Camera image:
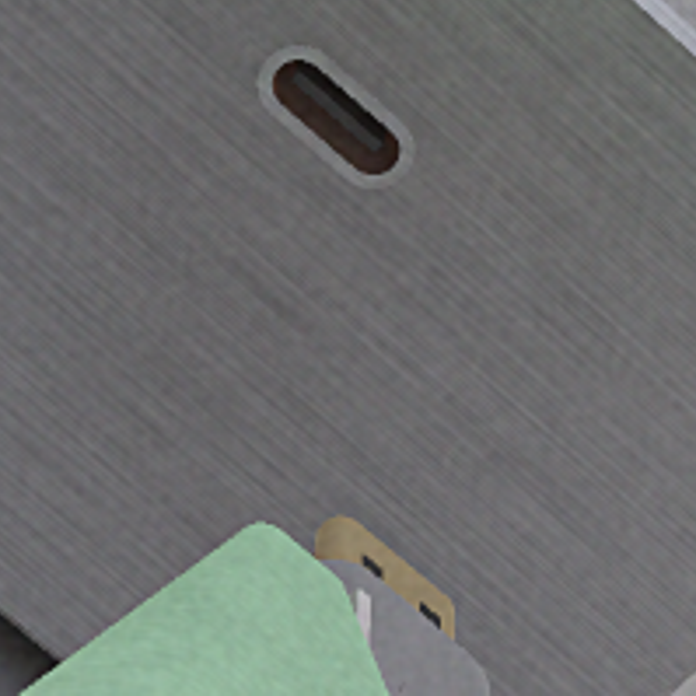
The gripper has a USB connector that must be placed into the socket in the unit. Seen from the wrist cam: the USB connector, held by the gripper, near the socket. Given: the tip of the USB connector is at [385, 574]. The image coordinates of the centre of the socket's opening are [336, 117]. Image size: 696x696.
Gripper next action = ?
Swing the USB connector's rear end 3 degrees left and 3 degrees farther from the camera, pivoting on its tip. Shift the USB connector 7.7 mm left and 9.1 mm closer to the camera. Then slide it straight in.

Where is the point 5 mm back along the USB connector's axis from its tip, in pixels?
[382, 626]

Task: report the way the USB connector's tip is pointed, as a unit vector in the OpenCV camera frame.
[0.00, -0.22, 0.98]

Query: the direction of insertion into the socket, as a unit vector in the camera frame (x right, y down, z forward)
[0.06, -0.25, 0.97]

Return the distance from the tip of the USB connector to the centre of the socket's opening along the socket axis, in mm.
32.9

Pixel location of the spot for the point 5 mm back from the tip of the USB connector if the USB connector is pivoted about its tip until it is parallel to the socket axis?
[376, 630]

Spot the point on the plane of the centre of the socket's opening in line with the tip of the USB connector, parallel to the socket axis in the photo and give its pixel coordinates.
[432, 283]
